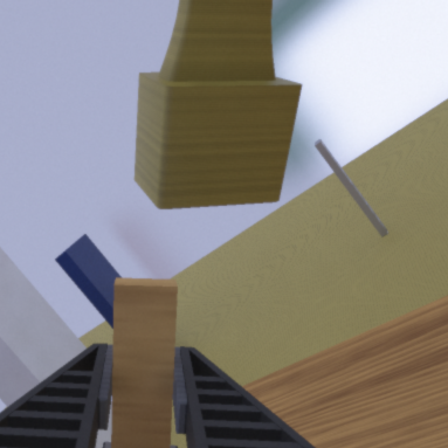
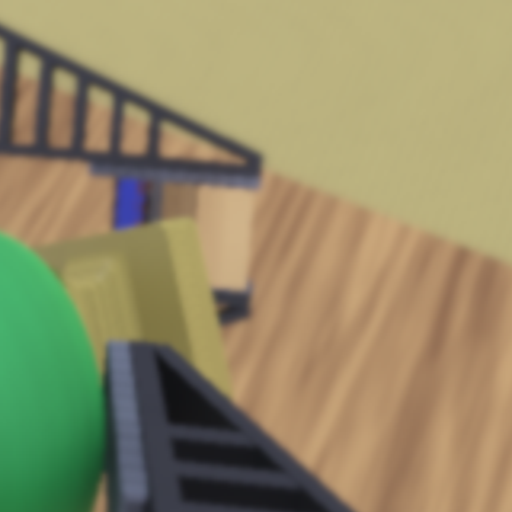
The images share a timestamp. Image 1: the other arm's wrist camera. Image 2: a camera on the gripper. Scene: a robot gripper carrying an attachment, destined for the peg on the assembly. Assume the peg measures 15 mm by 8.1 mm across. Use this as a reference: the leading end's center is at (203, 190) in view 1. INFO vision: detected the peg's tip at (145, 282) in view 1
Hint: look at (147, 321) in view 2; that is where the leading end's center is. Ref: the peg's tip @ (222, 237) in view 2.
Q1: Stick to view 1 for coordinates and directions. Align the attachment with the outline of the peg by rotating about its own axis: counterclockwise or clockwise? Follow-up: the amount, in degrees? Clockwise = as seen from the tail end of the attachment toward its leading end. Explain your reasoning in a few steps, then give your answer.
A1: Across its leading end, its midline runs from (144, 193) to (259, 187)
Matched to the peg, that would run from (141, 187) to (265, 193)
So it's rolled about 17° counterclockwise
So: 17 deg clockwise
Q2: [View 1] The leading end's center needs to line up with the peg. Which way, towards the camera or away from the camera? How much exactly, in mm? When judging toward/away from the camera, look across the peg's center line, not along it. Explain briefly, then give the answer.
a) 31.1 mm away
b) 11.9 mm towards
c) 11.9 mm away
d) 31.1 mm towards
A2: Leading end at (203, 190), peg at (145, 282)
Gap along the axis ≈ 22.6 mm
Pushed straight on, it lands at (197, 296)
Its miss has a component of 11.9 px towards the camera
Scale that way ≈ 1.0 px/mm
Offset = 11.9 / 1.0 = 11.9 mm
So: c
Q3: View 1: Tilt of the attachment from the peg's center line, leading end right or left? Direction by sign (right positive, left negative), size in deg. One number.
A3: -2
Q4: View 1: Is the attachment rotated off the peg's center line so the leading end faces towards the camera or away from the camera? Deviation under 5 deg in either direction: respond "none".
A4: away
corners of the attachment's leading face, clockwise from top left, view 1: (132, 179), (240, 174), (281, 202), (157, 210)
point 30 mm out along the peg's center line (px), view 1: (149, 154)
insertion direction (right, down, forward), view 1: [-0.01, 0.98, 0.22]
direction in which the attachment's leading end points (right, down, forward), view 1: [-0.02, 0.87, 0.49]
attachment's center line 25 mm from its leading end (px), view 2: (104, 343)
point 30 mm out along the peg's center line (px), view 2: (259, 250)
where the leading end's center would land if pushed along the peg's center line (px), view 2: (132, 303)
